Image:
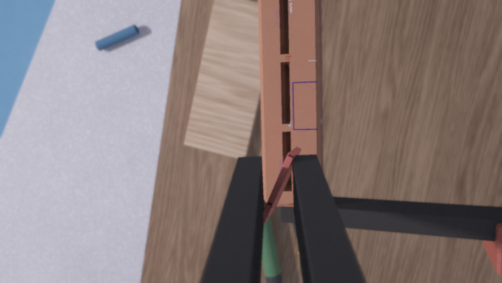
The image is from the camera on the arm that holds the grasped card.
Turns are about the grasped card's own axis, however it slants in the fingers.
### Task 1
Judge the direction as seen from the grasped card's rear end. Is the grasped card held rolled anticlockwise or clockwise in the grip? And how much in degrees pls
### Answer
25.3 degrees clockwise

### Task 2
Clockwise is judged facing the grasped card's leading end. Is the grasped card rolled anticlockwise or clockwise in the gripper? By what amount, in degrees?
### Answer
25.3 degrees anticlockwise

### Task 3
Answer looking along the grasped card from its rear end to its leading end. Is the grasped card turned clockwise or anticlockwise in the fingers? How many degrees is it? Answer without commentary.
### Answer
25.3 degrees clockwise

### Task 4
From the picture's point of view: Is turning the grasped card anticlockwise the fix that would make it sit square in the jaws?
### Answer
Yes
